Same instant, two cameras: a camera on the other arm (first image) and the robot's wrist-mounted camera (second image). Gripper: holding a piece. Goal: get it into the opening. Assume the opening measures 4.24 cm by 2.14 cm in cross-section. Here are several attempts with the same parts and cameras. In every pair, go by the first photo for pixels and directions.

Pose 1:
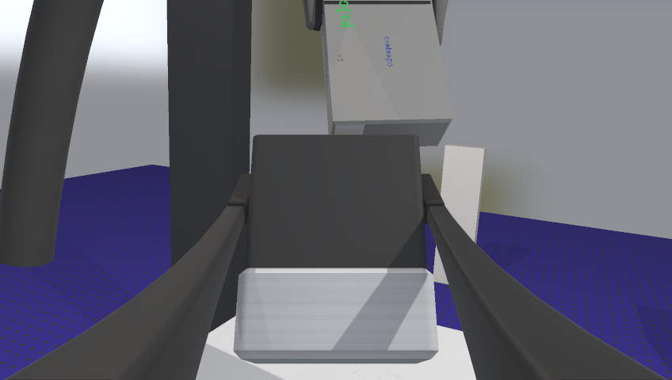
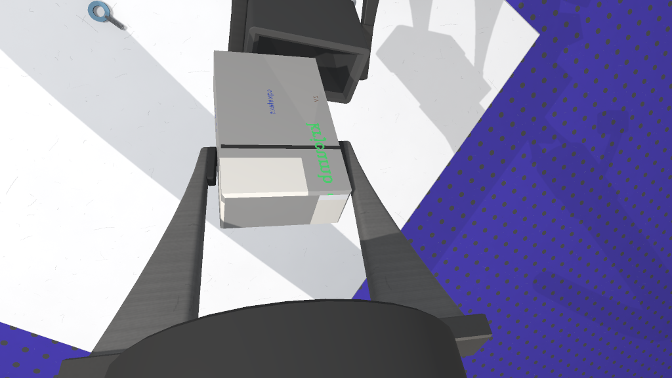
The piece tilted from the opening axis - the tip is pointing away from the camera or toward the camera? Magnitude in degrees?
Toward, 1°

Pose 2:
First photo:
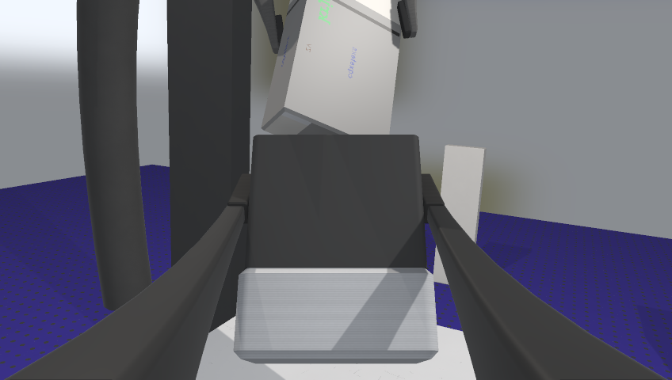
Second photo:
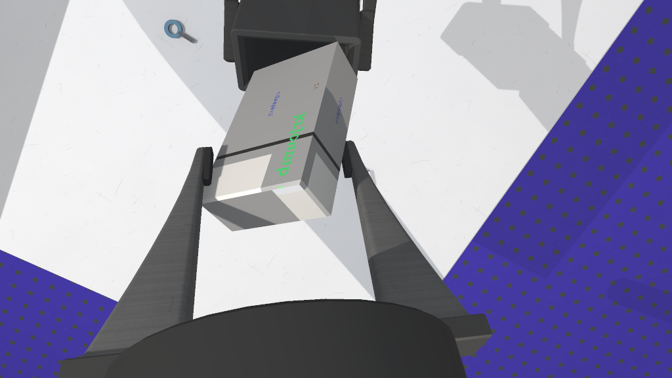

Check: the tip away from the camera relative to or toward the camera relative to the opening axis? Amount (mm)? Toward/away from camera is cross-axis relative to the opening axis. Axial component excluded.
0 mm

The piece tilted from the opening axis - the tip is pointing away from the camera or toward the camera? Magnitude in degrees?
Toward, 1°
